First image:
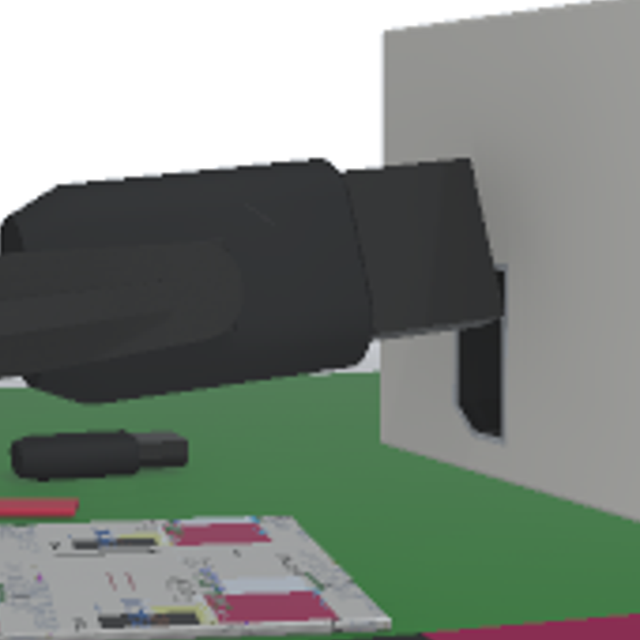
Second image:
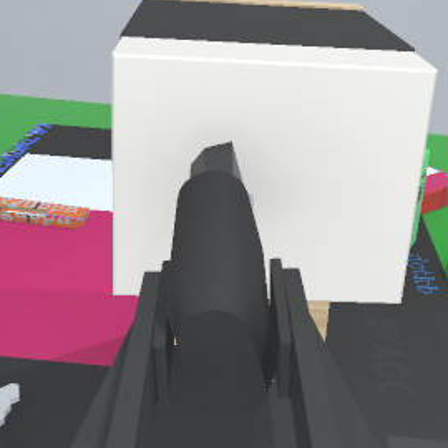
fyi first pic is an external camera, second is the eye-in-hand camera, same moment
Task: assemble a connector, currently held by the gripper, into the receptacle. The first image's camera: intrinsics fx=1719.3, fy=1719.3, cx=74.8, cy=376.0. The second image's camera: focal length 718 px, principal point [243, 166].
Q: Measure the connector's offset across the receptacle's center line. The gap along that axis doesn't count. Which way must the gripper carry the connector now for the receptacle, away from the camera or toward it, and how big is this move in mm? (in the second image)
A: Away from the camera, 12.2 mm.

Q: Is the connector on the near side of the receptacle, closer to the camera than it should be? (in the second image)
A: Yes

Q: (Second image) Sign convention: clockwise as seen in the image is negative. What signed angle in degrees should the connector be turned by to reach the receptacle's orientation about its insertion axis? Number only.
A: -17

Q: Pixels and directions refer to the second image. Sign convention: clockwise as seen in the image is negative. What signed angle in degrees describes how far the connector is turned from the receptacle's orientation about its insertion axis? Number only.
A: 17

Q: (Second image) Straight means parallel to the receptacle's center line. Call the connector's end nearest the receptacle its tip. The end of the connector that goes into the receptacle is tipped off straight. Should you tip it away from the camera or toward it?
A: away

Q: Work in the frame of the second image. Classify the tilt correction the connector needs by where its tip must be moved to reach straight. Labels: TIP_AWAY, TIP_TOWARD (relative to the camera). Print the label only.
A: TIP_AWAY

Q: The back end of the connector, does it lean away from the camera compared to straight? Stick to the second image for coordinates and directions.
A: Yes
